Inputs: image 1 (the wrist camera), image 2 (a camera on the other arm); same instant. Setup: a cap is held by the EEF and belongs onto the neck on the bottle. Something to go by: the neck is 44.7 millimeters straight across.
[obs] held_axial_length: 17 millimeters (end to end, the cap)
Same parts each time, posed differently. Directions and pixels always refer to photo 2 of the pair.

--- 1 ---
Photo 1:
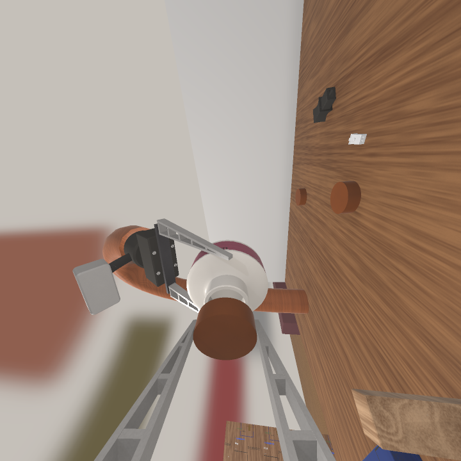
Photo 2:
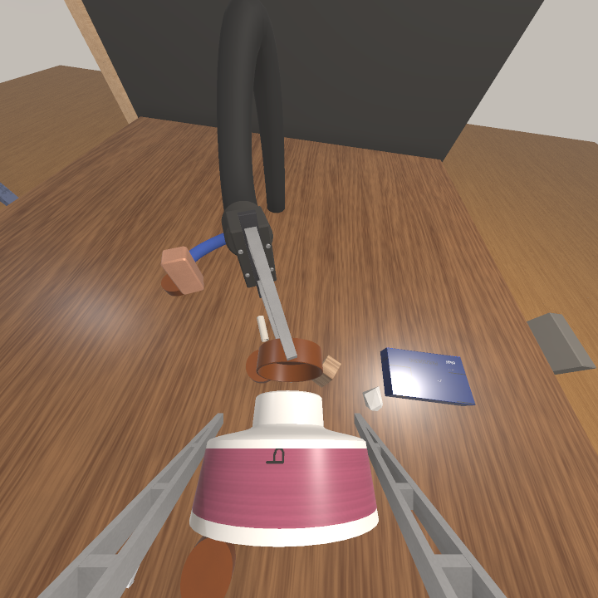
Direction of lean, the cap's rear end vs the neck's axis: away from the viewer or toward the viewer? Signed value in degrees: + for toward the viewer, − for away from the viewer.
0
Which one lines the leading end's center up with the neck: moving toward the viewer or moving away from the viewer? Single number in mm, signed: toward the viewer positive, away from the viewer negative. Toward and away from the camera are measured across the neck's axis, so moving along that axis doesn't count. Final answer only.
0.0
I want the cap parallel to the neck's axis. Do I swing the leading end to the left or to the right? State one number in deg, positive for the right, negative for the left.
0
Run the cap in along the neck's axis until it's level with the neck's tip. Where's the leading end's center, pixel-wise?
(289, 397)

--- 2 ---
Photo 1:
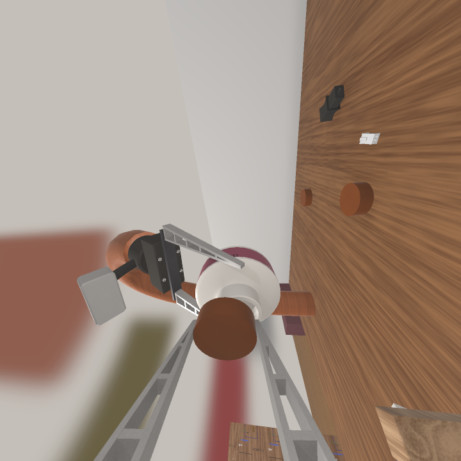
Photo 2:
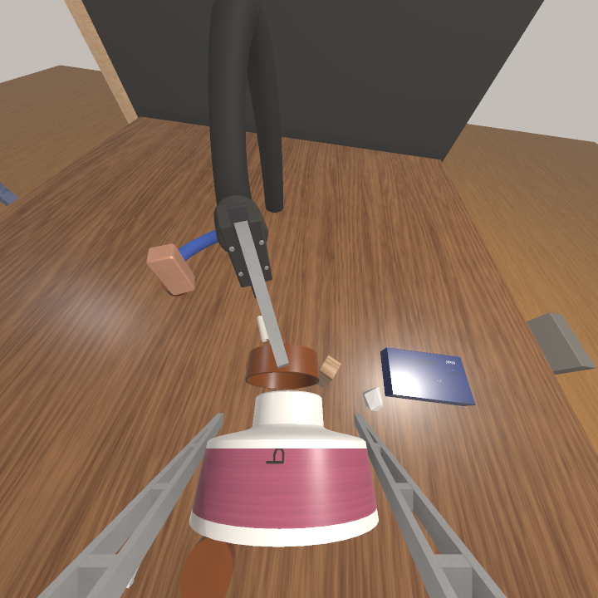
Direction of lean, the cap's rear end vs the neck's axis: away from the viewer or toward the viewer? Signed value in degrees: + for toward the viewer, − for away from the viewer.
2
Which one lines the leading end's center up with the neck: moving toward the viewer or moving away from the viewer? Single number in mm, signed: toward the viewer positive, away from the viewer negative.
-10.8
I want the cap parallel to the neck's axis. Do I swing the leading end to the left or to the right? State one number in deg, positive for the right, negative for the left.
-1
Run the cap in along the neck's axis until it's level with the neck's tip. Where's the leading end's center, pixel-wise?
(282, 394)

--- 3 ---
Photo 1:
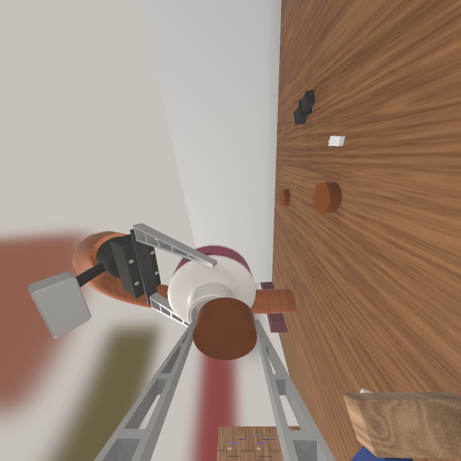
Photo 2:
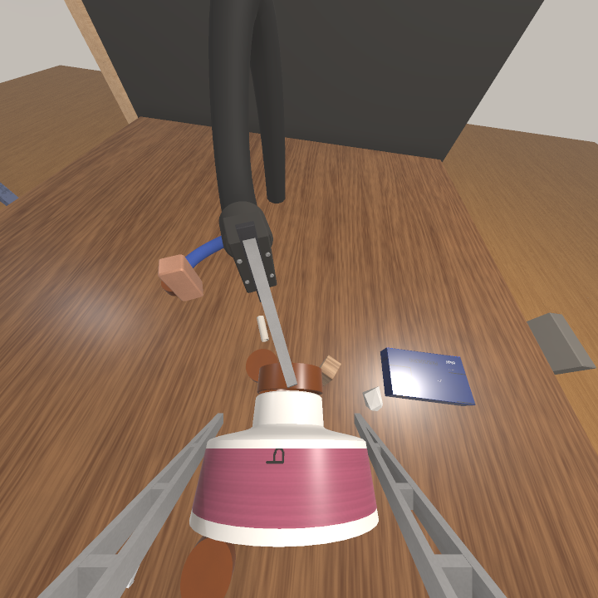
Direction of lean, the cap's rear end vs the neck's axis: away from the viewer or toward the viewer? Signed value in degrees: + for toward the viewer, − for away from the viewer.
5
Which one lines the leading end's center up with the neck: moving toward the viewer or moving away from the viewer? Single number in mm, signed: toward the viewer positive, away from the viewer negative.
12.1
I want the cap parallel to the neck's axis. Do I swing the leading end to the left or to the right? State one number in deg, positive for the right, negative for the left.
0
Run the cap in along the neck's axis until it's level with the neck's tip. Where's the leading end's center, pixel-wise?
(289, 401)
